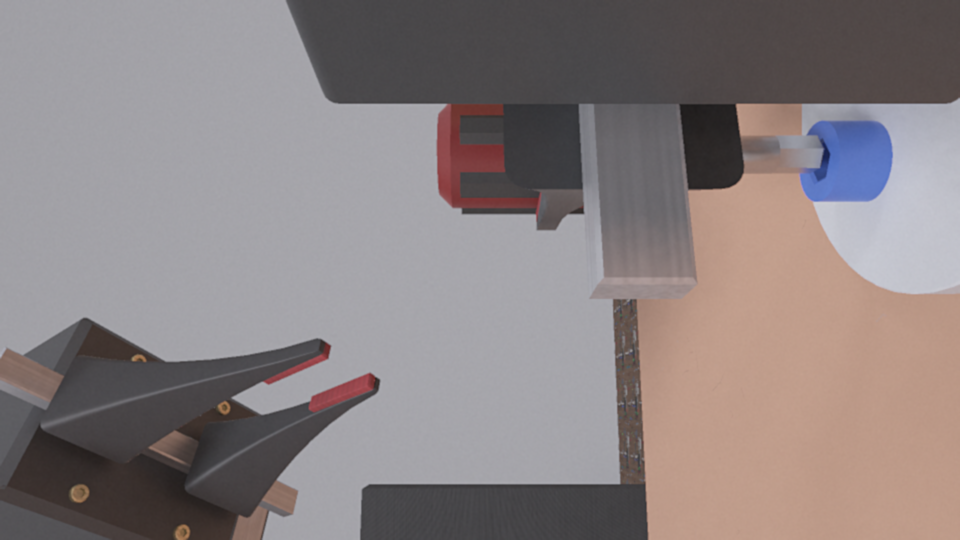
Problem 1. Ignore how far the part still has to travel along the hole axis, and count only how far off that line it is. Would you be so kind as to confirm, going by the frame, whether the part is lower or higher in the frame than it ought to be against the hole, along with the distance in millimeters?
Higher, 2 mm

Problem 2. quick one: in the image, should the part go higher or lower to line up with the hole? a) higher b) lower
b

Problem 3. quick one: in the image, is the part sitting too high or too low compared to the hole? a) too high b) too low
a

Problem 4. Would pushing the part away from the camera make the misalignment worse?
No
